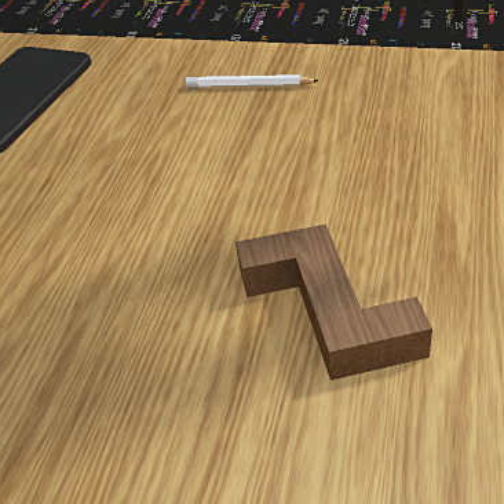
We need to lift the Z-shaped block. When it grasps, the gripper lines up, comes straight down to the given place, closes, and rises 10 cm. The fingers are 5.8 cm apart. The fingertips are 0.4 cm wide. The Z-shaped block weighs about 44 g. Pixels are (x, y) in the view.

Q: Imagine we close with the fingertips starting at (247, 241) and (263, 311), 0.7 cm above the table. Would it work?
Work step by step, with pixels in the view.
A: Way in: clear.
The fingers overlap it by 1.4 cm from their tips.
Width at the pads: 2.2 cm
Once gripped, the pads press on it head-on.
Weight: about 44 g
Center of mass: (327, 297), 4.9 cm horizontally from the middle of where it's gripped
The pads can hold that.
Answer: Yes.
